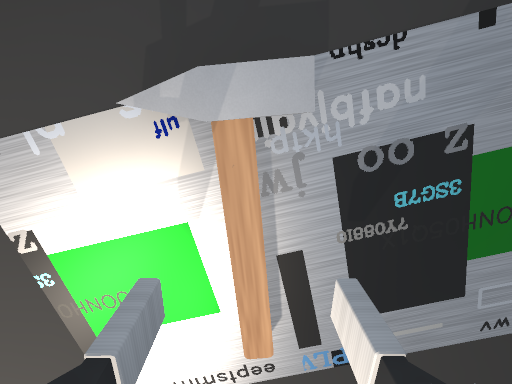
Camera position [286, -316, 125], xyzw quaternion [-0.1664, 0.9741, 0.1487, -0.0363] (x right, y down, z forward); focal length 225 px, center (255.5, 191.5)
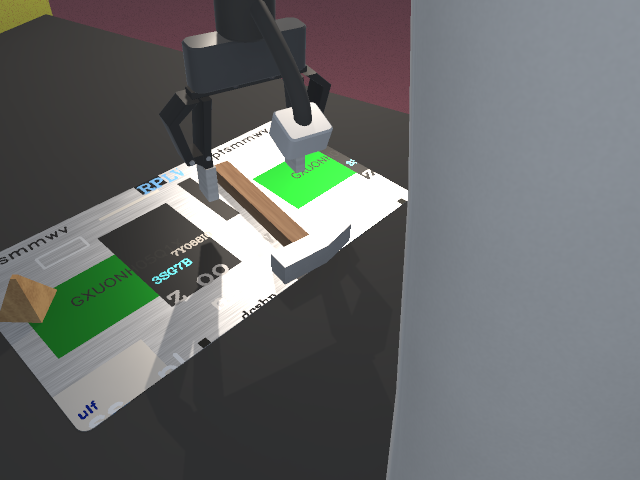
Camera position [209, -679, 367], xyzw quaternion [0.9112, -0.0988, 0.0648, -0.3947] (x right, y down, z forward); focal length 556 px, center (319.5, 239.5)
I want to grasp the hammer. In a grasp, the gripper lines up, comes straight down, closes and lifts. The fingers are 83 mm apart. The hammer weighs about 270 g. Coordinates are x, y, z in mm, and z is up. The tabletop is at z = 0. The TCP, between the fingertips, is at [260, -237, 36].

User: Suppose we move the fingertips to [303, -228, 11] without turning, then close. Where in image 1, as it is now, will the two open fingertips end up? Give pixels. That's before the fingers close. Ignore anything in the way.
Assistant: [102, 258] and [246, 259]

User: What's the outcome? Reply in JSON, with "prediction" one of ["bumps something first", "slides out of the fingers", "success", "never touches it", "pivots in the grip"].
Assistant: {"prediction": "bumps something first"}
